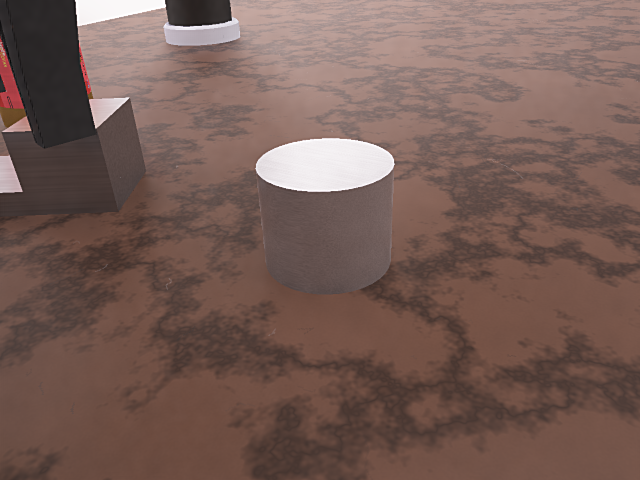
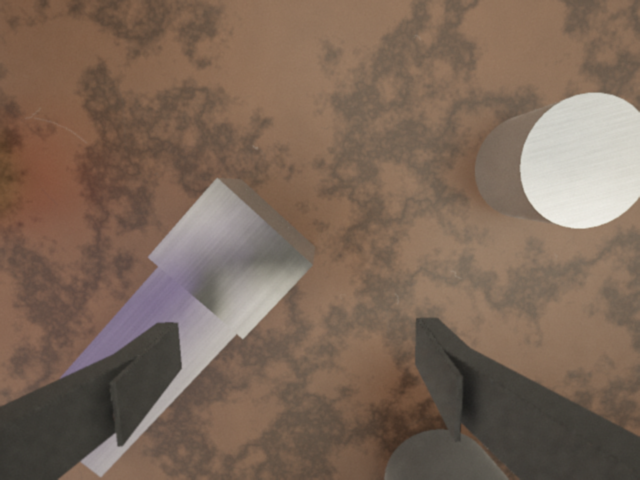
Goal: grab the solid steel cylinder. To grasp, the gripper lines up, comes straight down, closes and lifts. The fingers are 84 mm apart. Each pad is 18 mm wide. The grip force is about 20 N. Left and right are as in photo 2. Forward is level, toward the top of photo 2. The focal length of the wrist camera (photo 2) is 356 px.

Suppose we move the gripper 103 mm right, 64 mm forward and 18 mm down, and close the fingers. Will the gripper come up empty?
No.
